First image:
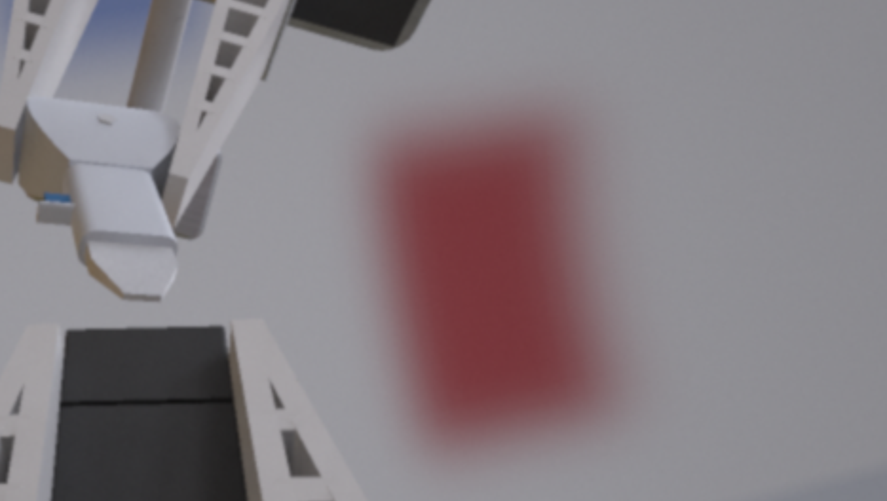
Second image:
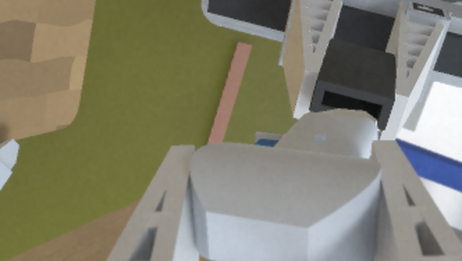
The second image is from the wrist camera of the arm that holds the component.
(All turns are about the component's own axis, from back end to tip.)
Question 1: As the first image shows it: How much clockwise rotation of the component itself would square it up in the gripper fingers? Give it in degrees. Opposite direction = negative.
+1
